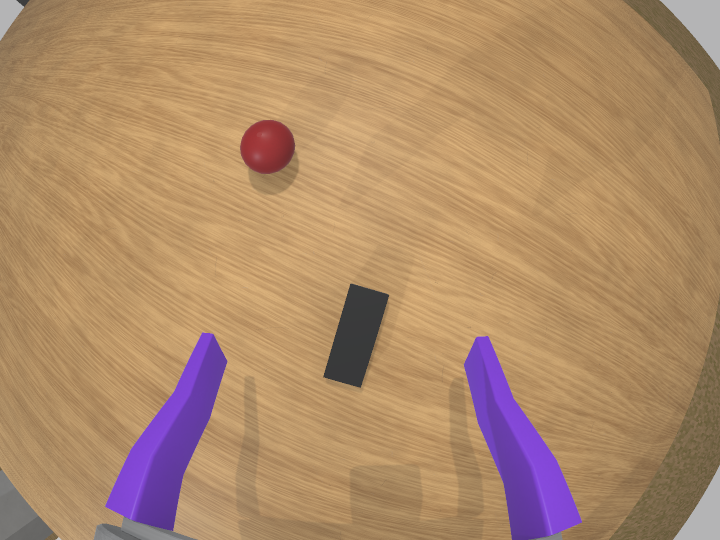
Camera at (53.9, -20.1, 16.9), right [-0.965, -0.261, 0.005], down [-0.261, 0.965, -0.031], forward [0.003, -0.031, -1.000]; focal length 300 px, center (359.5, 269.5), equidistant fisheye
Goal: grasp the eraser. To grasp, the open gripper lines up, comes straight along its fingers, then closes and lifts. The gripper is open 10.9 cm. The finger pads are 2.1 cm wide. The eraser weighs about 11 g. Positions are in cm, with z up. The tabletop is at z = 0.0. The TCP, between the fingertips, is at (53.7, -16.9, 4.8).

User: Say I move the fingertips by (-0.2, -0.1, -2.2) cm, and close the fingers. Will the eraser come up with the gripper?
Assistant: No

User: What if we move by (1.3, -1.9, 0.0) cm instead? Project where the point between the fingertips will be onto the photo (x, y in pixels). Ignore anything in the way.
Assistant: (323, 302)

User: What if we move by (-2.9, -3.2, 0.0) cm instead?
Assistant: (431, 298)

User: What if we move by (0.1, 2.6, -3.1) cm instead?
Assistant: (330, 385)
